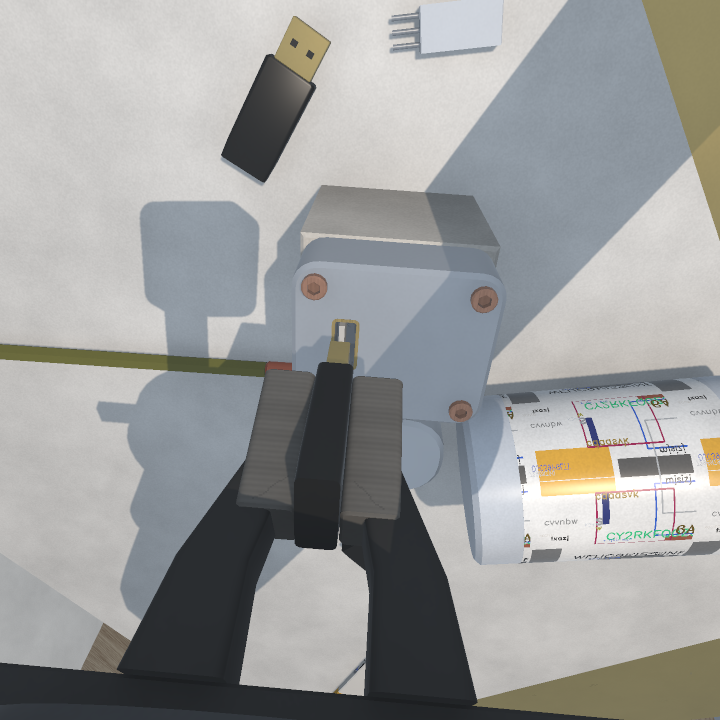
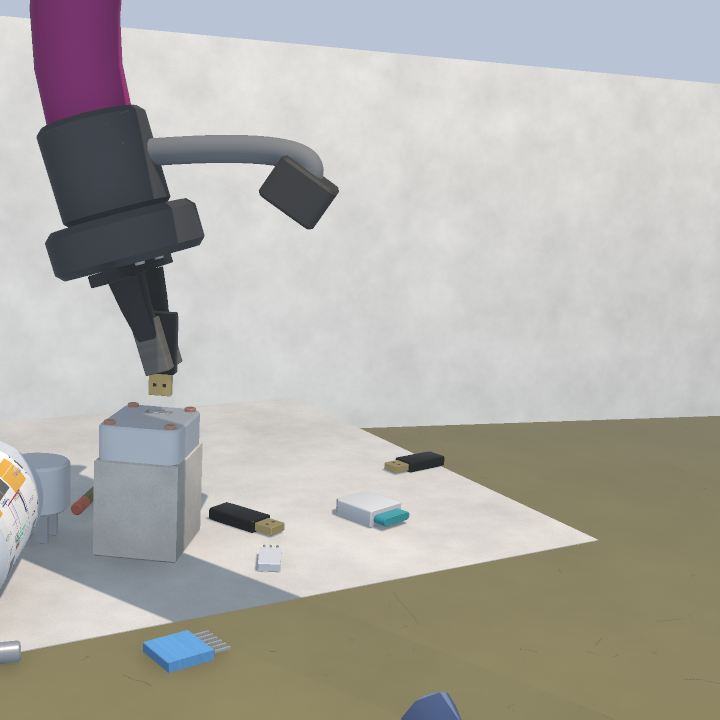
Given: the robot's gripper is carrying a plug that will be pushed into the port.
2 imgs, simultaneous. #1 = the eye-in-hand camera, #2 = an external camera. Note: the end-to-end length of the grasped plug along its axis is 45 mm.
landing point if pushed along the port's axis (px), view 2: (160, 411)
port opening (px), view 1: (344, 345)
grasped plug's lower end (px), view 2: (160, 394)
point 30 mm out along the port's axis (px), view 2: (160, 357)
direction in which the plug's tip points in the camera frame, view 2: [-0.06, 0.98, 0.19]
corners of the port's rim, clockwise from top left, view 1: (335, 321), (356, 323), (353, 367), (333, 366)
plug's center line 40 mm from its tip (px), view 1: (319, 493)
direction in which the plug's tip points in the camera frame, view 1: [0.06, -0.54, 0.84]
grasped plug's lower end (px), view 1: (339, 363)

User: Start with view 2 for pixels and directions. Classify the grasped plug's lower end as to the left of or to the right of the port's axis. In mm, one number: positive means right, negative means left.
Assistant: +0.6
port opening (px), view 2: (158, 412)
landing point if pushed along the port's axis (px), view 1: (342, 343)
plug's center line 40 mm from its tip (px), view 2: (162, 320)
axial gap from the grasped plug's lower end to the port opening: 9.4 mm
